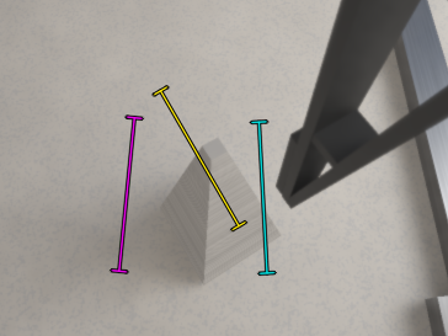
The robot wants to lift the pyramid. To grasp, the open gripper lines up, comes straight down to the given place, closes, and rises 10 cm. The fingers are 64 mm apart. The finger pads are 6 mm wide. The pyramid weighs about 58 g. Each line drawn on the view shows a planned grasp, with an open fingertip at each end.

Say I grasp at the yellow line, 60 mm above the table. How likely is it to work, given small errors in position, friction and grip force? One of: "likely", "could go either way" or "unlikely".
likely
